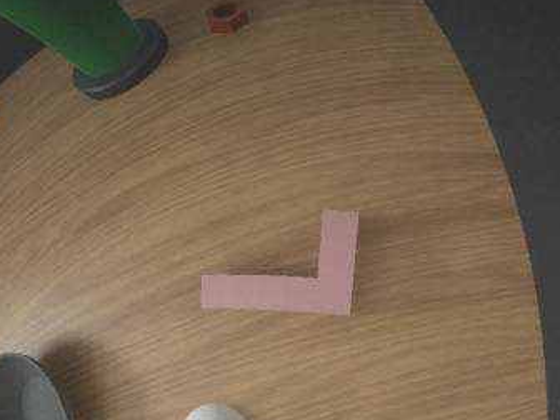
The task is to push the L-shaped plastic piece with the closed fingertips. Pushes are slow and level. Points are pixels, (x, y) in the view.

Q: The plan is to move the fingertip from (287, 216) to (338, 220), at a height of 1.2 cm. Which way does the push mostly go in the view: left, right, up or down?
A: right

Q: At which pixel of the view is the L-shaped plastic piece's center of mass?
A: (296, 278)

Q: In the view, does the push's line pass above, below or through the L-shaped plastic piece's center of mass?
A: Above it

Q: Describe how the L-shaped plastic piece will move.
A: It slides, and turns clockwise by about 20° (seen from above).
